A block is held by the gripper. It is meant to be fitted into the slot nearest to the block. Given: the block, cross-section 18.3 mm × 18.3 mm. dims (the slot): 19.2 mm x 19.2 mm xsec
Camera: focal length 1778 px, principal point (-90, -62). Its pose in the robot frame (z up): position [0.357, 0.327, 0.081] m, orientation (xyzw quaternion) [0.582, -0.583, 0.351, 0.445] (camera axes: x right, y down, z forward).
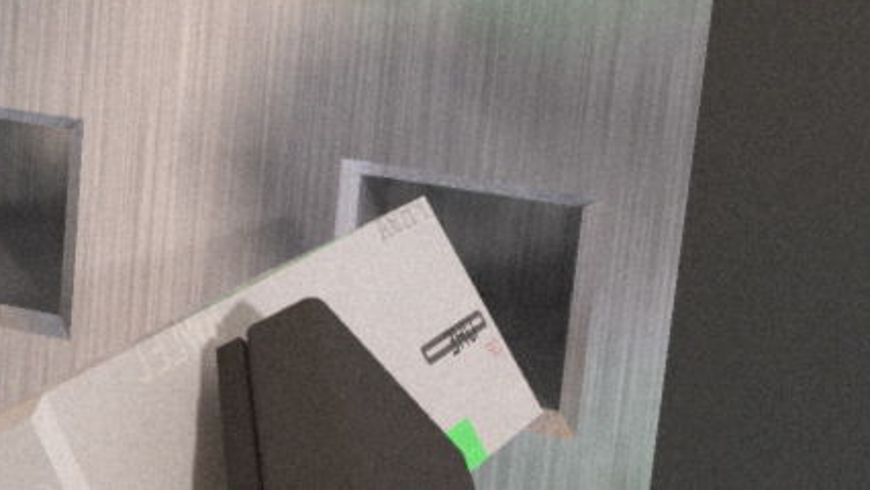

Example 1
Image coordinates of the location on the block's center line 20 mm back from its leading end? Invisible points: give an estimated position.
(272, 416)

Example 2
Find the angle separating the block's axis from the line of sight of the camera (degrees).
32

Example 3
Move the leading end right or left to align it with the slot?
right

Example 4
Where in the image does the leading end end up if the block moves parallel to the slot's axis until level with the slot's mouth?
(417, 270)

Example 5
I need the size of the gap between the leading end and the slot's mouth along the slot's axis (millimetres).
17.2

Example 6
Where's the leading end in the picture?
(394, 338)

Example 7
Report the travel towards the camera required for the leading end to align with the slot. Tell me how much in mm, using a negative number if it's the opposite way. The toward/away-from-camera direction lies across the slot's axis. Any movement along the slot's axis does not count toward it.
-1.3

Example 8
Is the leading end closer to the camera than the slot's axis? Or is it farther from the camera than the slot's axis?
closer

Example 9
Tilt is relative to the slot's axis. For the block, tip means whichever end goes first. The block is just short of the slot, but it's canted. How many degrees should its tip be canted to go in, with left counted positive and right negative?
+18°

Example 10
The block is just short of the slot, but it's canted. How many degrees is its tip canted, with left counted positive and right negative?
-18°

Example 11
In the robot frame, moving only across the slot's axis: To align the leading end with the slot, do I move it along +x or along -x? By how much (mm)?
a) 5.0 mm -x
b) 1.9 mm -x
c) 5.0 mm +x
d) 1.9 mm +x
b

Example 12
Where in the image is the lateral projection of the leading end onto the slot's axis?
(438, 369)

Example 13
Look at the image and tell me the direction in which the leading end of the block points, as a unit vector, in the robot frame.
[0.08, -0.94, 0.32]

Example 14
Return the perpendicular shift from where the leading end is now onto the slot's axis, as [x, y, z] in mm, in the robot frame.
[-1.9, -0.1, 3.6]

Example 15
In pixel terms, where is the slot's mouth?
(457, 297)

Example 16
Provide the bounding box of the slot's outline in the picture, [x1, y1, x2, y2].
[339, 178, 582, 419]

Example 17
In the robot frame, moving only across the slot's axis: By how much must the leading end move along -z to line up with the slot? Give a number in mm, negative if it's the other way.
-3.6
